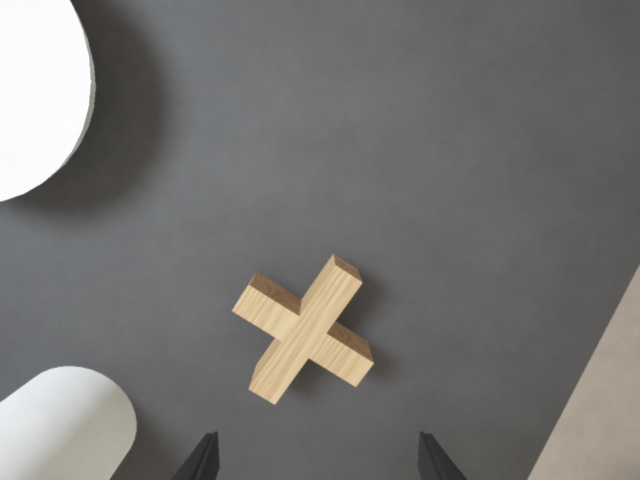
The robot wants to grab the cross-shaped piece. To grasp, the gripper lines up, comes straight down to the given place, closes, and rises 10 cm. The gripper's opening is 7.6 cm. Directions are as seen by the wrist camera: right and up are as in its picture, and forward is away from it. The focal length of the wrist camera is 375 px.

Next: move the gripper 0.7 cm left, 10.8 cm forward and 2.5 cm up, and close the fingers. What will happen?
It's held firmly, and lifts cleanly.
